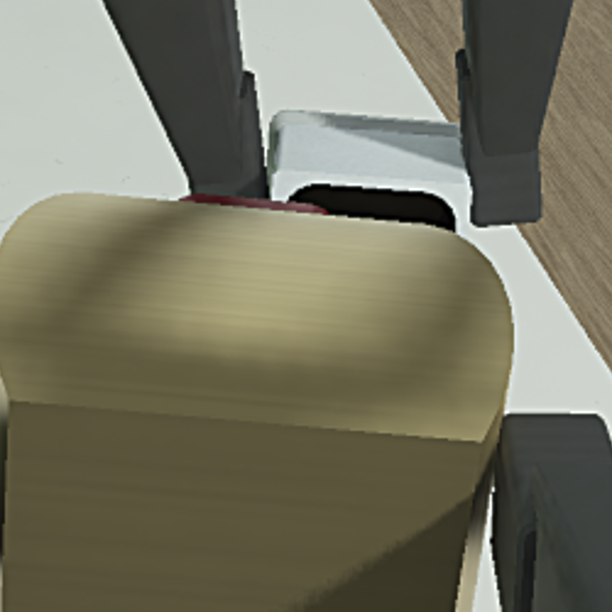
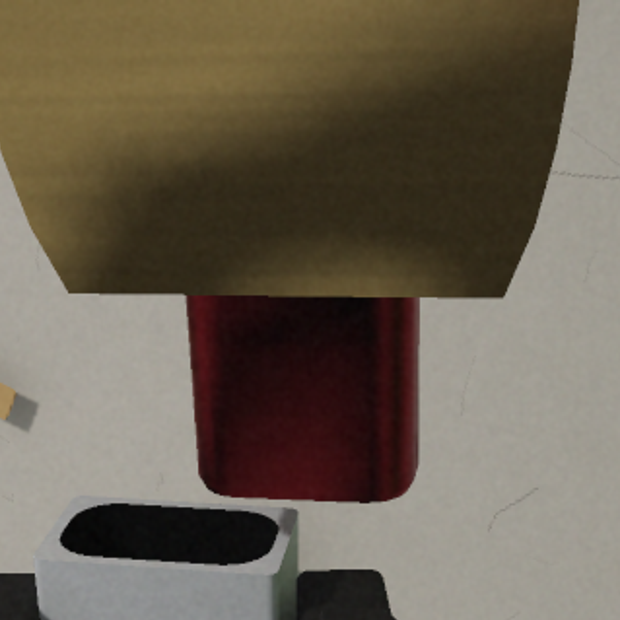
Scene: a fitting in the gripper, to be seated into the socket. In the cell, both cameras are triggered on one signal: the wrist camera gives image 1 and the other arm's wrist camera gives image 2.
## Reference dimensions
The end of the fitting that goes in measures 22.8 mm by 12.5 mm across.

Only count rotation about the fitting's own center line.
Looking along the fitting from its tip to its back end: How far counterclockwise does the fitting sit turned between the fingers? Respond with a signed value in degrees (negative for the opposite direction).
6
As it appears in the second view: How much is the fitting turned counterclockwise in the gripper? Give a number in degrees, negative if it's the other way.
-6
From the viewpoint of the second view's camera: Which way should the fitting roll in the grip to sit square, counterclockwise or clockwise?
counterclockwise
